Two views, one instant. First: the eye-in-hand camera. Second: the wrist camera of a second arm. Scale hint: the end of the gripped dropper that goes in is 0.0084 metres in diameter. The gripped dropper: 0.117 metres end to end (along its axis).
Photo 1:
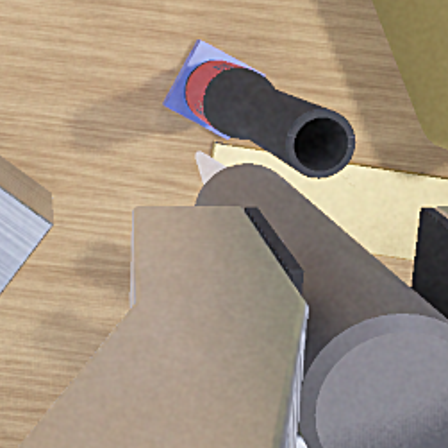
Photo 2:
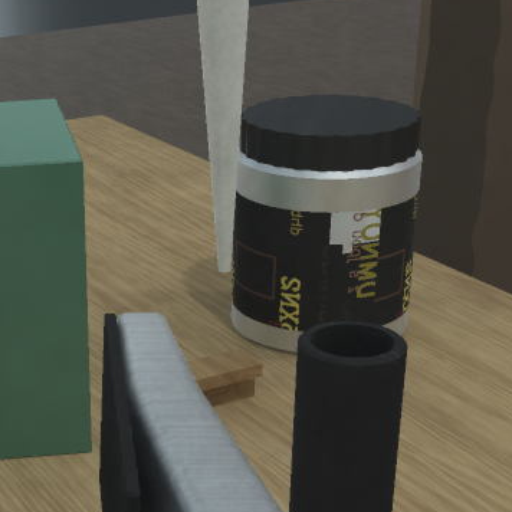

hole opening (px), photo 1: [321, 144]
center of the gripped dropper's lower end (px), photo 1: [199, 155]
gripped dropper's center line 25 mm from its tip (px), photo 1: [218, 179]
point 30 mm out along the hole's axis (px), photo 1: [374, 171]
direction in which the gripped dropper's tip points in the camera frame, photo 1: [0.04, -0.20, 0.98]
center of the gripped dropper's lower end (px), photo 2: [224, 270]
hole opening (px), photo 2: [352, 340]
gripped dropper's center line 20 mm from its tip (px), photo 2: [223, 128]
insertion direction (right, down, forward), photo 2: [0.05, 0.90, 0.44]
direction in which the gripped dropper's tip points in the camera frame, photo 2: [0.07, 0.91, 0.40]
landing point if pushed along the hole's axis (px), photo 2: [224, 289]
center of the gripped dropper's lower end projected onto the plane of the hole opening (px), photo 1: [197, 153]

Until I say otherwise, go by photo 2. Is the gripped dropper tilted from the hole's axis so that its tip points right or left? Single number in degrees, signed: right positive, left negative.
2

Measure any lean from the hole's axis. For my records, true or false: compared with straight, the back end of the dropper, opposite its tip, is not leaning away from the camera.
False

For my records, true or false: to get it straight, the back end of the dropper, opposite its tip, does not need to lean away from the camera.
True

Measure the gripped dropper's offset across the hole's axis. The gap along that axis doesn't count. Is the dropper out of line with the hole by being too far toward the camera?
No

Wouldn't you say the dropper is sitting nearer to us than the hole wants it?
No

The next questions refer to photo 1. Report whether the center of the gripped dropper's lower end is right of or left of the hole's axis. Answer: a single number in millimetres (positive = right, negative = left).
-24

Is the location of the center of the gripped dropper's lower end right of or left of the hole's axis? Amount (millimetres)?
24 mm left
